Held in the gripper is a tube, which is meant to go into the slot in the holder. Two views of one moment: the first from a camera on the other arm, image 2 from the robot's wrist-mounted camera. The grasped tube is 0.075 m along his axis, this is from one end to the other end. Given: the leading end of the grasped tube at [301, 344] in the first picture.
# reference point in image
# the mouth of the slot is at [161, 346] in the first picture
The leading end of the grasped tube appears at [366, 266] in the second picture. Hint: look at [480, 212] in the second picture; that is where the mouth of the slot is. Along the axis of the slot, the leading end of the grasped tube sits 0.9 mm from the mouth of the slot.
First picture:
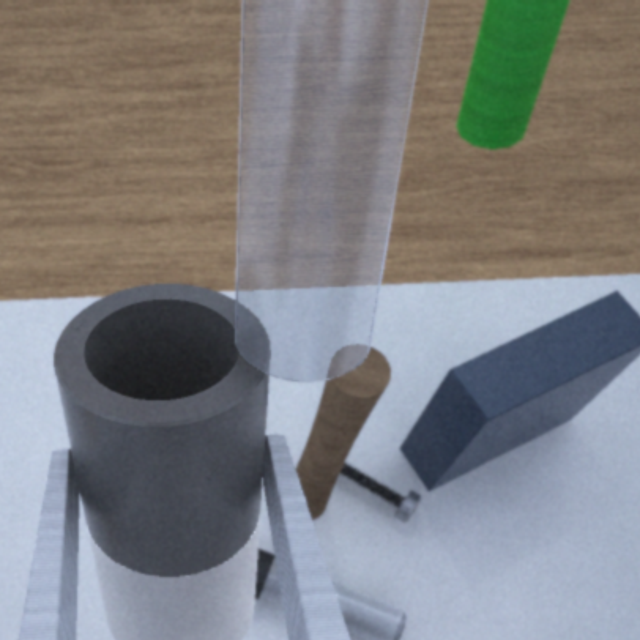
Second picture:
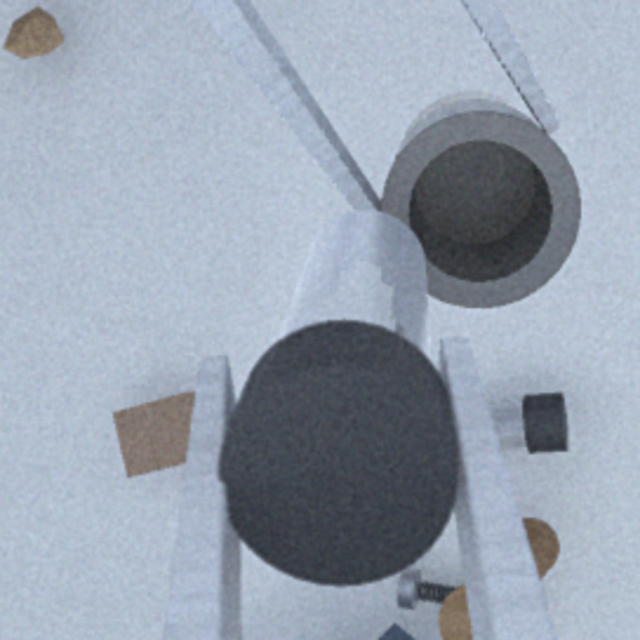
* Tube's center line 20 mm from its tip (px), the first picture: [314, 205]
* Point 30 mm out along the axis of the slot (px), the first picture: [147, 134]
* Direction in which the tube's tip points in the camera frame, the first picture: [0.03, 0.74, 0.68]
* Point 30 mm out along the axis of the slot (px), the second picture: [487, 247]
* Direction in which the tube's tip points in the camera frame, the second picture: [0.05, -0.30, 0.95]
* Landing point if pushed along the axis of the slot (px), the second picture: [366, 265]
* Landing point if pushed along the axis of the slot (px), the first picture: [300, 349]
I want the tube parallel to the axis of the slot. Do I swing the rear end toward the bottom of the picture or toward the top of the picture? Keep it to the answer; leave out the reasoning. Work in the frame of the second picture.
Up
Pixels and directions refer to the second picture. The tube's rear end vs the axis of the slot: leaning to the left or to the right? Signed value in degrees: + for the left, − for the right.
-2
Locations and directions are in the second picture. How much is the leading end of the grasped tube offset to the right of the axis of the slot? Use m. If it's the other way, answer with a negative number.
-0.0169
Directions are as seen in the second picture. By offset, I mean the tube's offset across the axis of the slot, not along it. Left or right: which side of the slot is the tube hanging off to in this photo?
left
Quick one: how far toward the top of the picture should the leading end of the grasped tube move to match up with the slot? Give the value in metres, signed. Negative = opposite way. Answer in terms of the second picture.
0.0084
